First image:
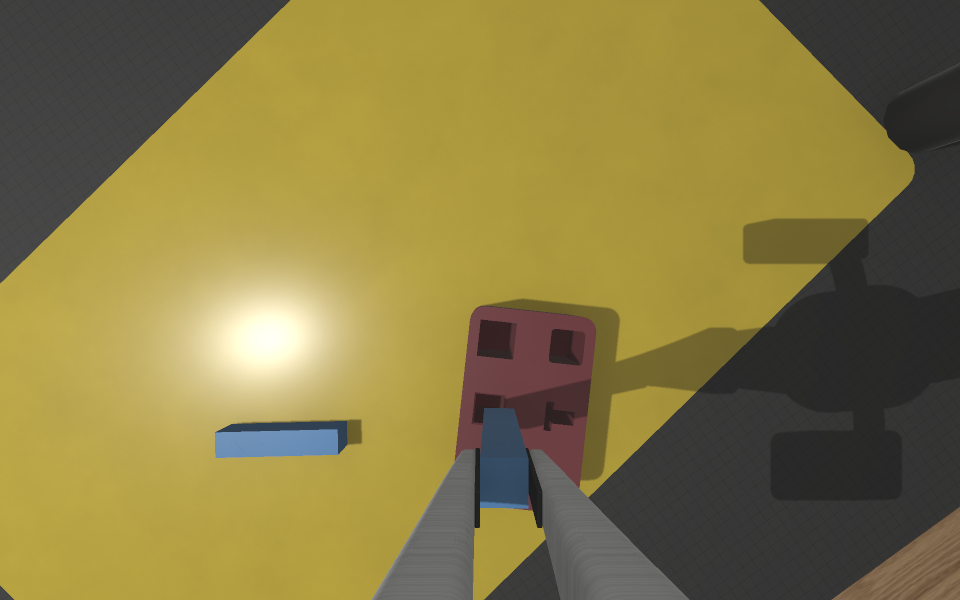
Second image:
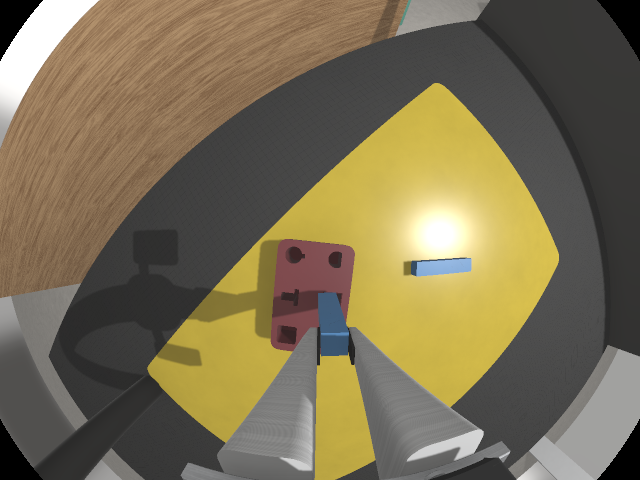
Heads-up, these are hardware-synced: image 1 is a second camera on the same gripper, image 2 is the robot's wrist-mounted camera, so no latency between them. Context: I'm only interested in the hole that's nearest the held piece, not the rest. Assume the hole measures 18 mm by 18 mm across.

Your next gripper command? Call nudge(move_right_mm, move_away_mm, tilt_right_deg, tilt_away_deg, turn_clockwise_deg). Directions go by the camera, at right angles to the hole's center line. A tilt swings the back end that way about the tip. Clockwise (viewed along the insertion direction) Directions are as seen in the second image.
nudge(4.7, 4.8, -1, -5, 6)
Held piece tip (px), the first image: (499, 423)
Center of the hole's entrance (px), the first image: (489, 409)
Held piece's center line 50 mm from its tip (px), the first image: (501, 451)
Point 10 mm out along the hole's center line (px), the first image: (489, 414)
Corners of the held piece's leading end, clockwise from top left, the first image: (484, 408), (514, 408), (514, 438), (484, 438)
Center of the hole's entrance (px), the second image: (331, 301)
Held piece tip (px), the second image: (326, 301)
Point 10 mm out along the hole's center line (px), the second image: (332, 304)
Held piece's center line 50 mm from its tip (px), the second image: (330, 322)
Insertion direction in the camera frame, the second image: [0.00, 0.00, 1.00]
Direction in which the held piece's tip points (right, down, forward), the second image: [-0.03, -0.08, 1.00]
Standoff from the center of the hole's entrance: 13.1 mm
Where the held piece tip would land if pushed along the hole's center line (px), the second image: (326, 297)
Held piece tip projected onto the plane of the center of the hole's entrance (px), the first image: (498, 416)
